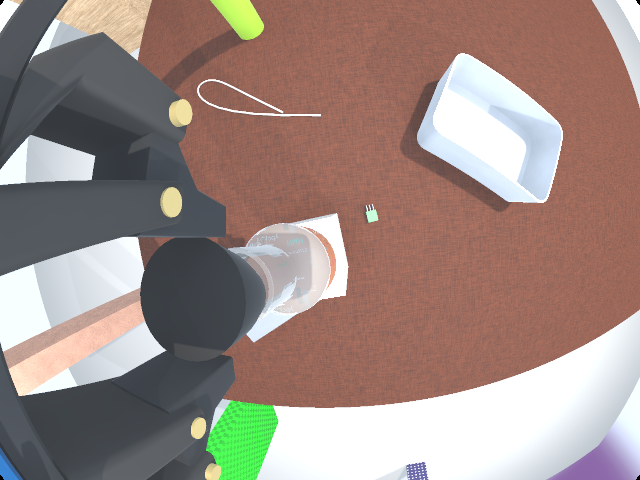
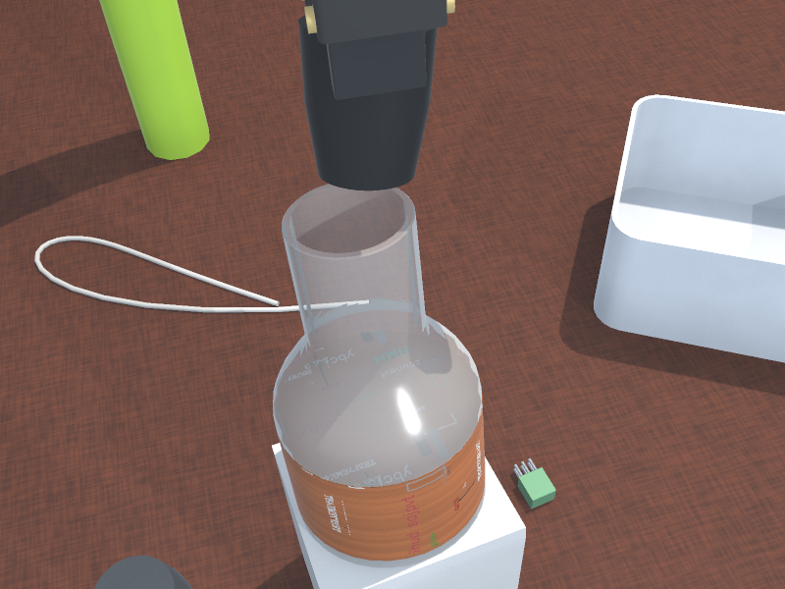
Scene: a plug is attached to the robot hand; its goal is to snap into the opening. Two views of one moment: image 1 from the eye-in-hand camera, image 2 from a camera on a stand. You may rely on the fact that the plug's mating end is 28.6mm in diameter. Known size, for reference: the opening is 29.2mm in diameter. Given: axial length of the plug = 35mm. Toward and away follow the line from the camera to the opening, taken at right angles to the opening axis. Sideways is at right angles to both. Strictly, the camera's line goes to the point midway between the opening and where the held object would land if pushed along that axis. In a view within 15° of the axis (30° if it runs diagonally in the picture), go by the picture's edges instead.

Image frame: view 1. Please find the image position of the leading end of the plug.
(235,294)
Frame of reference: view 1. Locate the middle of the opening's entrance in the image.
(236,287)
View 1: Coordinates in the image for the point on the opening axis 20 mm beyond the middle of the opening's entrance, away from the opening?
(209,297)
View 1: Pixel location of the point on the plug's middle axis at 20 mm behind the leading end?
(212,296)
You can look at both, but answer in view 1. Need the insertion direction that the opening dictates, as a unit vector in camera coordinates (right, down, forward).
[0.16, 0.00, 0.99]
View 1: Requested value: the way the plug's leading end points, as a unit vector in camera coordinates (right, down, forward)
[0.01, 0.18, 0.98]
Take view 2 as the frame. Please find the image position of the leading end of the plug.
(366,172)
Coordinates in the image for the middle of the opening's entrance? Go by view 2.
(347,216)
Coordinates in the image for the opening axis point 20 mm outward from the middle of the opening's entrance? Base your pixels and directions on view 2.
(336,145)
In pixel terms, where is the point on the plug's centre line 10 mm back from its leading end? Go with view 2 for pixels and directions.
(367,131)
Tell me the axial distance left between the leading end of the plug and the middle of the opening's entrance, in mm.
12
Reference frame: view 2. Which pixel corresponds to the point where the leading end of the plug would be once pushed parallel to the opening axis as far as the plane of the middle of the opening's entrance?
(372,212)
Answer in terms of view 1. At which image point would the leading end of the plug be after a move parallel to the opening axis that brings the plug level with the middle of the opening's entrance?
(249,289)
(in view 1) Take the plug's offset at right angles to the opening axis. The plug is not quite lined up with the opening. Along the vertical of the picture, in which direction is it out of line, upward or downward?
Downward
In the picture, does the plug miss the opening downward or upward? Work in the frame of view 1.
It misses downward in the picture.
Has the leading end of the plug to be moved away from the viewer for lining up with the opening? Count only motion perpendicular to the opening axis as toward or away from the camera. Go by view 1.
Yes
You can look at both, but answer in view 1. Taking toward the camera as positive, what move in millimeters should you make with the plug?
-5 mm
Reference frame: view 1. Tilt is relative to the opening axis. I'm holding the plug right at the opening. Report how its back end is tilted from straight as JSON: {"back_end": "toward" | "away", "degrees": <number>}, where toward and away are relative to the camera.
{"back_end": "toward", "degrees": 12}
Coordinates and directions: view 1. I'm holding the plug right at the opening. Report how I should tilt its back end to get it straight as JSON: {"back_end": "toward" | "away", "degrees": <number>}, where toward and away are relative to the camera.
{"back_end": "away", "degrees": 12}
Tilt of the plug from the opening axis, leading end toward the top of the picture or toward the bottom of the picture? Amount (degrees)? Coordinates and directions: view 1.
6° down
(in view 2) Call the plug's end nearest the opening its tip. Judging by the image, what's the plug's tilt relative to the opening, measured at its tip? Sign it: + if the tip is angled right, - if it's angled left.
-8°
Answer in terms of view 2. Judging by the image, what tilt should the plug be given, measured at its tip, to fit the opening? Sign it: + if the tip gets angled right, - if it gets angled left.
8°
